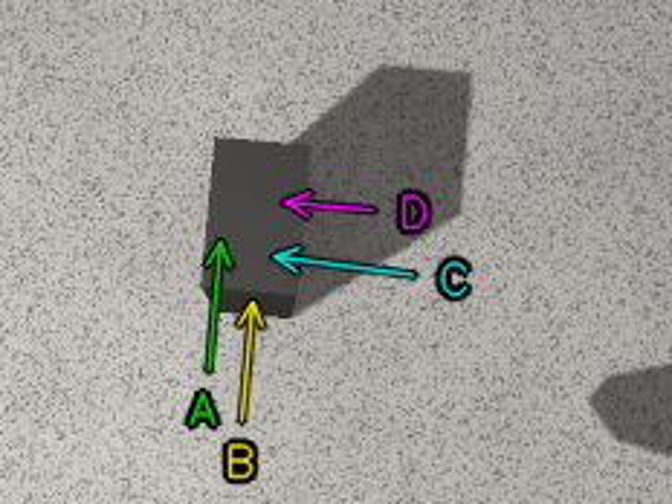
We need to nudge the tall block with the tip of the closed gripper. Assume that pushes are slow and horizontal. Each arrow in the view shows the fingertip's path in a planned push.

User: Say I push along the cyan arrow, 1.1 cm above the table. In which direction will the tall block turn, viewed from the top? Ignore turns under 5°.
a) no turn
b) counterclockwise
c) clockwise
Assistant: a
